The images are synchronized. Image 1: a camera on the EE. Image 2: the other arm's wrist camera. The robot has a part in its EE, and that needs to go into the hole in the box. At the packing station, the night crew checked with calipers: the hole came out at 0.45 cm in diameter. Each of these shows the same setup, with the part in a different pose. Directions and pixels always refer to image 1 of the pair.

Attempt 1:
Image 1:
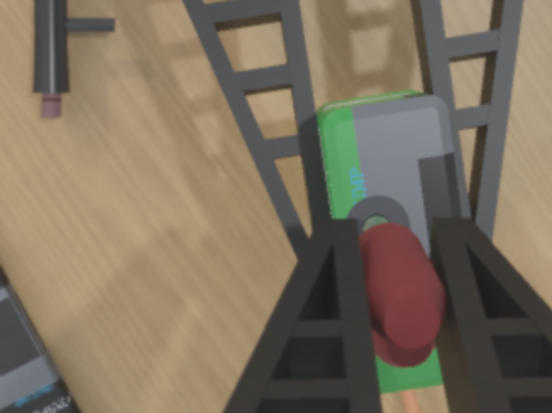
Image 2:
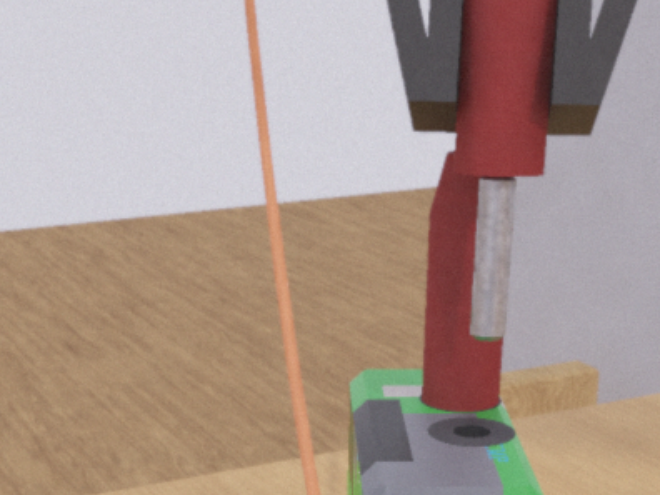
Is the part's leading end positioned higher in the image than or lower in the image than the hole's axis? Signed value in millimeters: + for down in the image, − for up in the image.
-2
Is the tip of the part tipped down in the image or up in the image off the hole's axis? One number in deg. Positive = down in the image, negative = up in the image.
-5
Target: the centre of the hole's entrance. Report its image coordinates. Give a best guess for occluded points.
(377, 228)
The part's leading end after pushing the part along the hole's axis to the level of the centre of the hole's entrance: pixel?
(369, 218)
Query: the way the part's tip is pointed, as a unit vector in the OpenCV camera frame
[0.03, -0.27, 0.96]

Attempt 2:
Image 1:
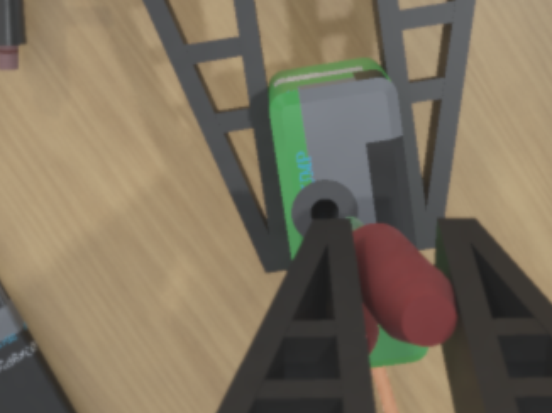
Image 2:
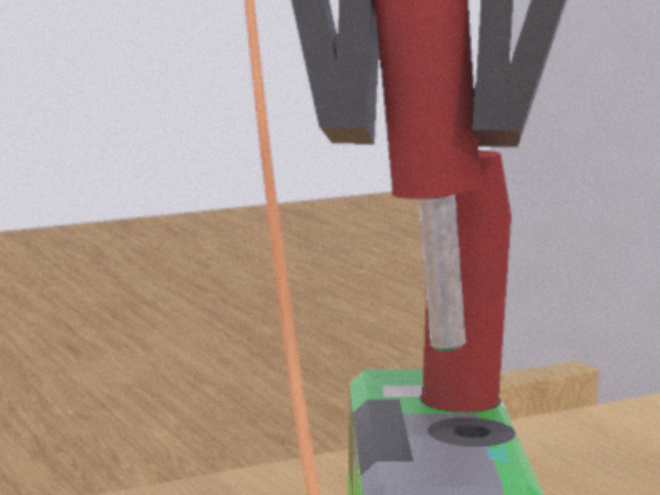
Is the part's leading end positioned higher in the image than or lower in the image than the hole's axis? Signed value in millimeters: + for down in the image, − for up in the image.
0
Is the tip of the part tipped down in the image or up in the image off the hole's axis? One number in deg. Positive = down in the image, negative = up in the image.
1
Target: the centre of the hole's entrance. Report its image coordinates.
(324, 212)
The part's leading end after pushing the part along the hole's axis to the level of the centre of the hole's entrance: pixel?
(345, 214)
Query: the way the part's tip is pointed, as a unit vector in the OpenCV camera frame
[-0.09, -0.26, 0.96]

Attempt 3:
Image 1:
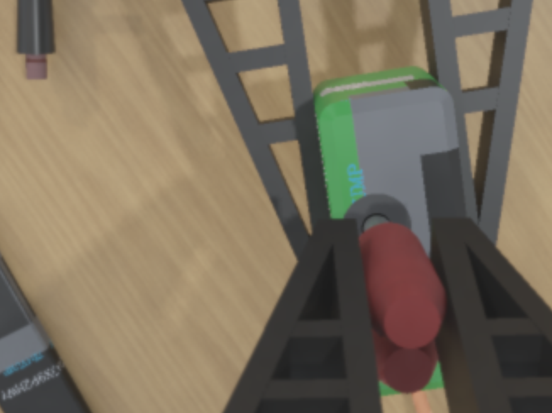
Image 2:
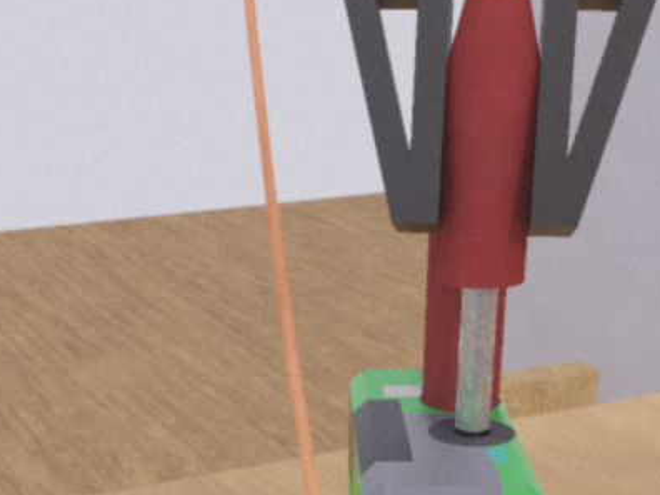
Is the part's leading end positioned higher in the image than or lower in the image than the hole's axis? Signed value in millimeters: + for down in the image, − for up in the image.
0
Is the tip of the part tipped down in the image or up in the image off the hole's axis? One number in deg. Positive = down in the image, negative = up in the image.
0
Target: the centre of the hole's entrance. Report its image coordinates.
(376, 227)
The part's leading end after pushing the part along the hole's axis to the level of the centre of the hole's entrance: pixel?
(376, 227)
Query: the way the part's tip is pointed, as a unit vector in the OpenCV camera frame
[0.03, -0.27, 0.96]

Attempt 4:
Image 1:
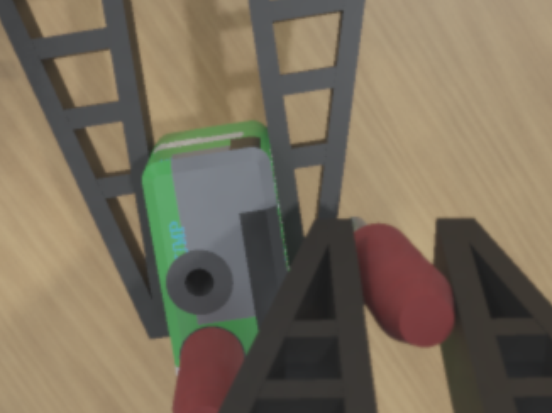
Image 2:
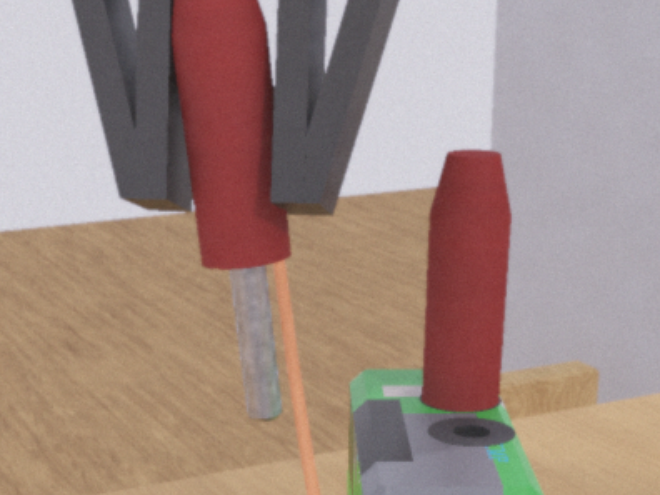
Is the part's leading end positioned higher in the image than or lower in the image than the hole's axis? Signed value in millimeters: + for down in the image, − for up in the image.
-9
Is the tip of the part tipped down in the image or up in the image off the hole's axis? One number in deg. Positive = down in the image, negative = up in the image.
0
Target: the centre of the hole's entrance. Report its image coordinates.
(199, 282)
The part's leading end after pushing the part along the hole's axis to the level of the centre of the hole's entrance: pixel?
(351, 223)
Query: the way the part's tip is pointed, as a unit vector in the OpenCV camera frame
[-0.07, -0.27, 0.96]
